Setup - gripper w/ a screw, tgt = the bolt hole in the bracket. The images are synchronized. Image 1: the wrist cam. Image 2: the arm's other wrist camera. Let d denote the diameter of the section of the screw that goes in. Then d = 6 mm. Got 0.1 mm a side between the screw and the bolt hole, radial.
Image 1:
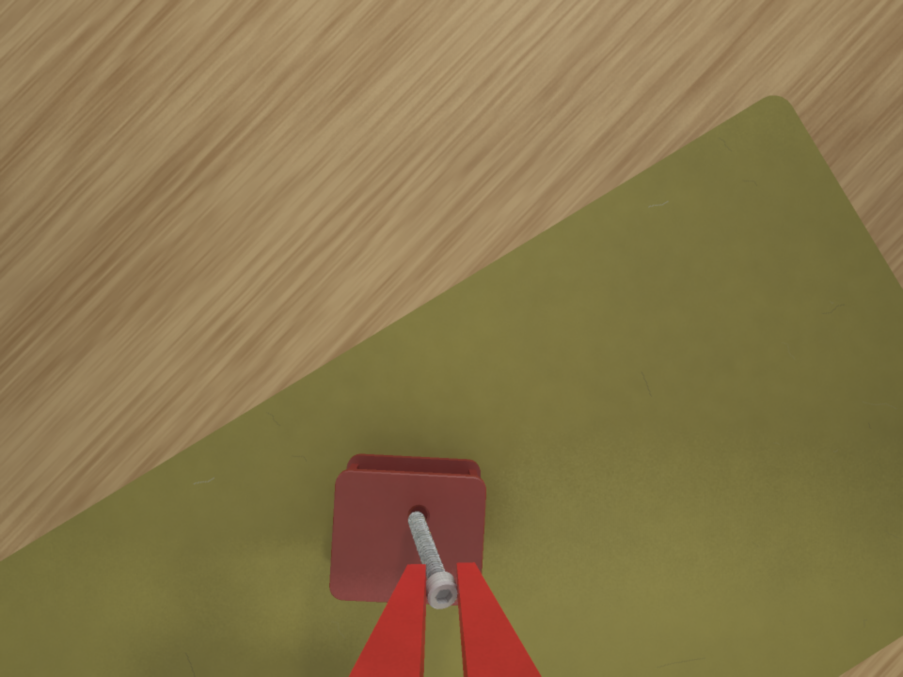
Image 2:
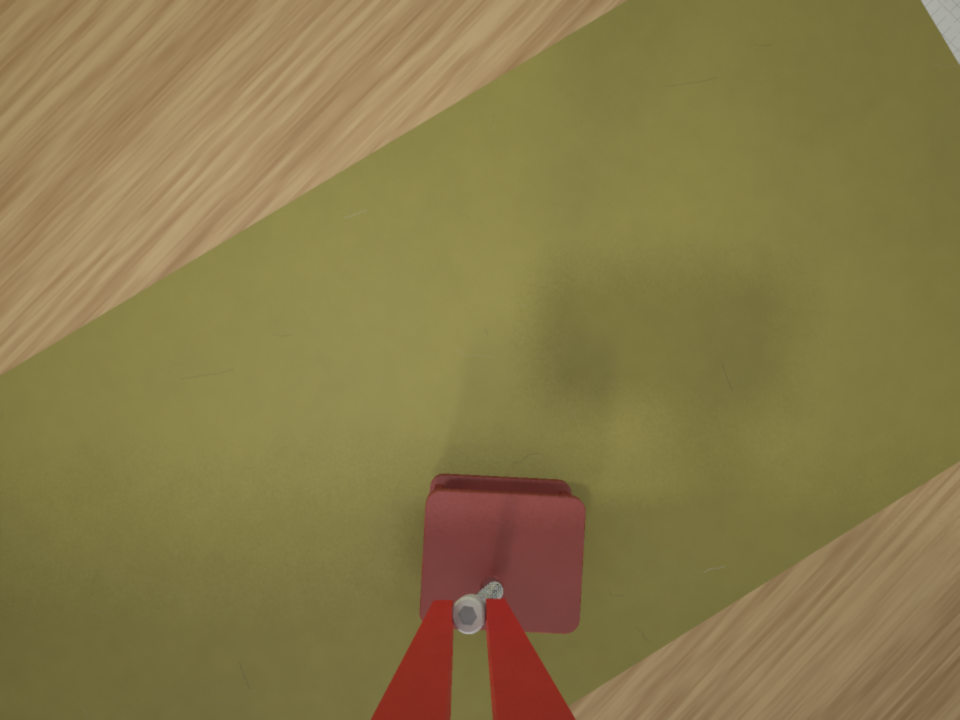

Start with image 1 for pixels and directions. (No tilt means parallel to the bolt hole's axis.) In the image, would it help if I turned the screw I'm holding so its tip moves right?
Yes
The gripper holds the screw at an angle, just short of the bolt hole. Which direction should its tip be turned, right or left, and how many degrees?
Right, 16 degrees
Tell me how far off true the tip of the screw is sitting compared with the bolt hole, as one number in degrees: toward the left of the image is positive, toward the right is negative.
16°
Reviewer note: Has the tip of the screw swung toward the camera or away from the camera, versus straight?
The tip has swung 13° toward the camera.
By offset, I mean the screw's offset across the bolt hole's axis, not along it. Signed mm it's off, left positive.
1.0 mm
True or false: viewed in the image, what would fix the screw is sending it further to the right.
True
